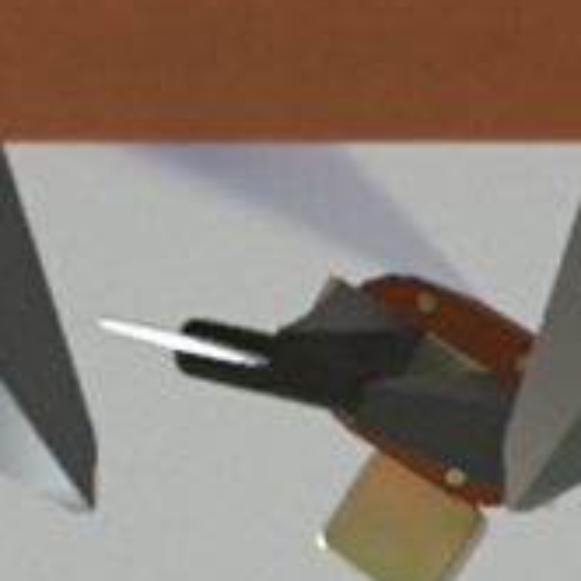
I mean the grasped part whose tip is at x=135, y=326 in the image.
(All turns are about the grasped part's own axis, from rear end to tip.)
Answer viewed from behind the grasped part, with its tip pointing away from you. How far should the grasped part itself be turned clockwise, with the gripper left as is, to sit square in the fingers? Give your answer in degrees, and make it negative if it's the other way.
-19

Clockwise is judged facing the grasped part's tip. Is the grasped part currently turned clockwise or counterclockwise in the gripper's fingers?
counterclockwise

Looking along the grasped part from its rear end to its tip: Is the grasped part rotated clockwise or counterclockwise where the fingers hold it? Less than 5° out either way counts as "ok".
clockwise

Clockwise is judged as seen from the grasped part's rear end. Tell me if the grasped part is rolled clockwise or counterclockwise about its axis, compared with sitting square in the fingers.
clockwise
